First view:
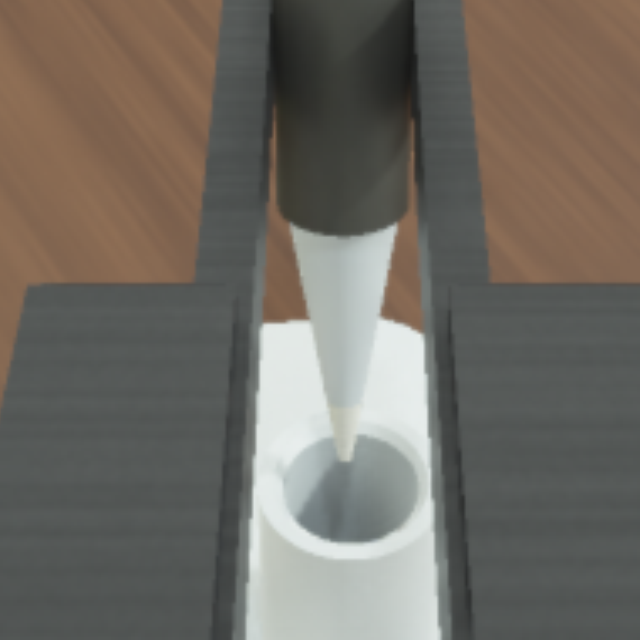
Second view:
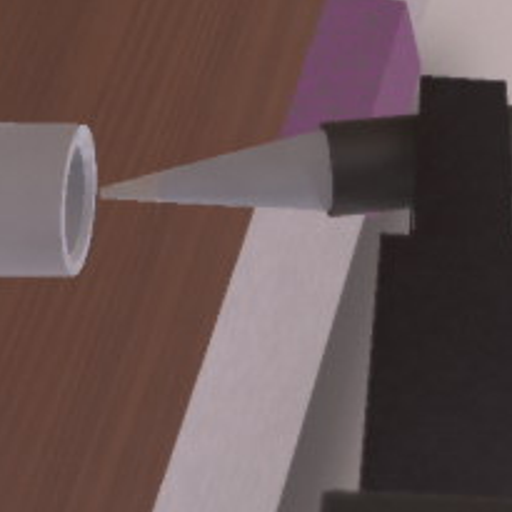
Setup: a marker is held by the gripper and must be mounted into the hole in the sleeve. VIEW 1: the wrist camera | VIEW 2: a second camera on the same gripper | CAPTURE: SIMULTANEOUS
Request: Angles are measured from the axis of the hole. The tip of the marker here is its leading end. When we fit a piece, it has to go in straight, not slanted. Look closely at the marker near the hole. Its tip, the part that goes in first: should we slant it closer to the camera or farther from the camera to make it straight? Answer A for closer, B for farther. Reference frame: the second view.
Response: B

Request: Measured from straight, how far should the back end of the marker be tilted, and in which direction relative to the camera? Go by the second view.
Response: 7.8°, toward the camera

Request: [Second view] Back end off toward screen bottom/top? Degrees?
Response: Toward screen top, 7.0°

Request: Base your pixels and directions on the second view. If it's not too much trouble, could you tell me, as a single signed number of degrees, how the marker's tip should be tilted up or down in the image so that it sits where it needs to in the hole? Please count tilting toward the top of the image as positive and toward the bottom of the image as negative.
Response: +7.0°

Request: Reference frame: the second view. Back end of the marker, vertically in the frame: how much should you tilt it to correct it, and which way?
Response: 7.0°, down

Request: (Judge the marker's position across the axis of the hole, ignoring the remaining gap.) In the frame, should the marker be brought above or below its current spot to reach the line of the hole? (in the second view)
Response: Below

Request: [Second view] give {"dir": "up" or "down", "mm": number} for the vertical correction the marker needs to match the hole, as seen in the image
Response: {"dir": "down", "mm": 0.8}
